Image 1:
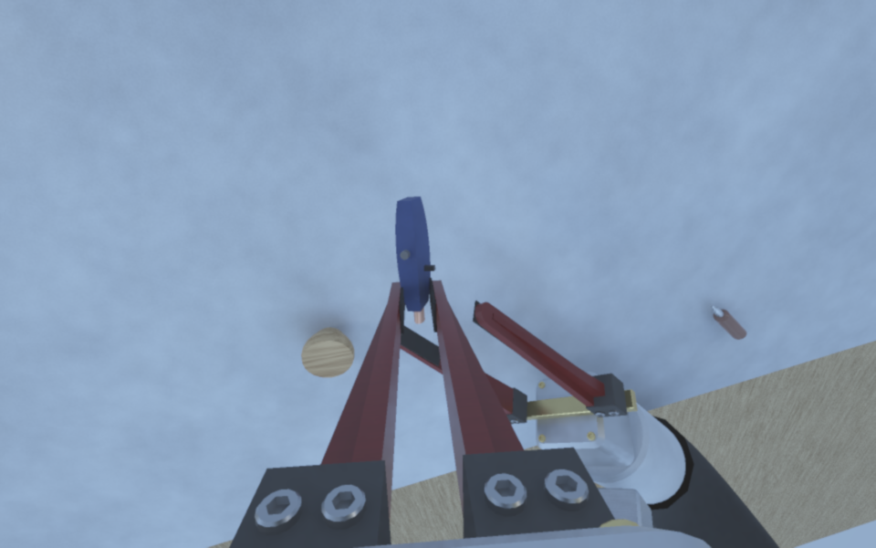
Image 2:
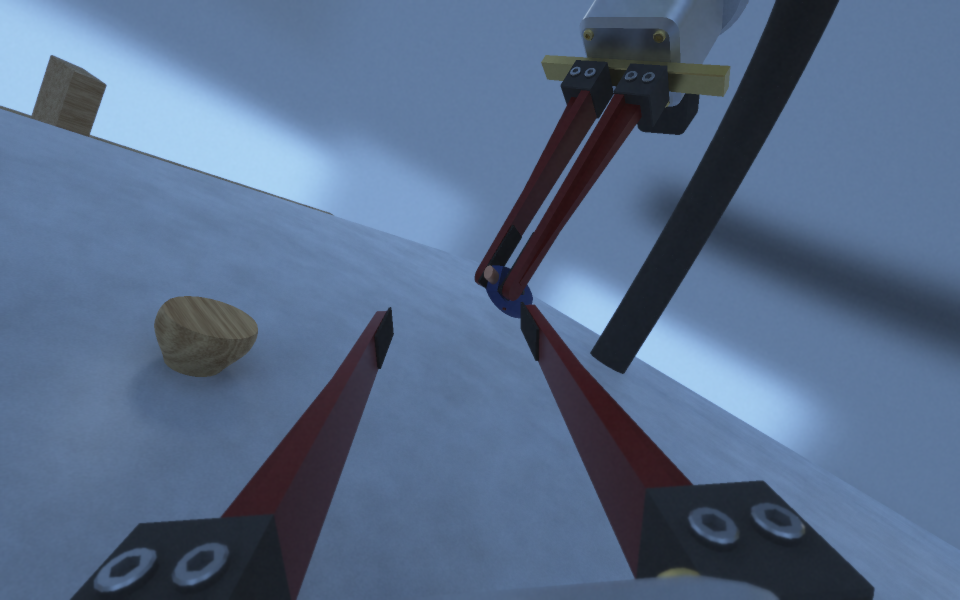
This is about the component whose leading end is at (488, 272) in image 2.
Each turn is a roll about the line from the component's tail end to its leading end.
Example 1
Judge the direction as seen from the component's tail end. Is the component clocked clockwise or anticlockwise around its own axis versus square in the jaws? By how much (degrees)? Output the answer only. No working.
19° clockwise

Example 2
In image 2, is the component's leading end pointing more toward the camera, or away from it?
Toward

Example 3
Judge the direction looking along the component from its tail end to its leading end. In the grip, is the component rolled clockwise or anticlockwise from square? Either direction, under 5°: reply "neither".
Clockwise
